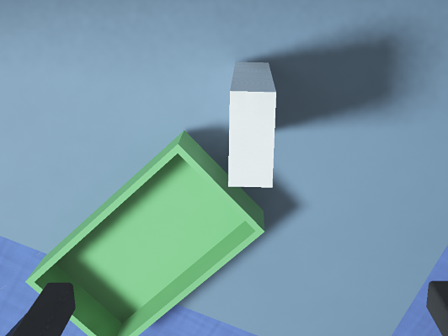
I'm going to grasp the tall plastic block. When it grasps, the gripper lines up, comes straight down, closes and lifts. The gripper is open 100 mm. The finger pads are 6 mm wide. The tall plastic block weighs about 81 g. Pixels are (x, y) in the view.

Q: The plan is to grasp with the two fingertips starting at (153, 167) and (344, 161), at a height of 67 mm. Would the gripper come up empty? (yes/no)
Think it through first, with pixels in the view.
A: Way in: clear.
The fingers overlap it by 28 mm from their tips.
Width at the pads: 20 mm
Once gripped, the pads press on it head-on.
Weight: about 81 g
Center of mass: (251, 115), 22 mm horizontally from the middle of where it's gripped
The pads can hold that.
Answer: no
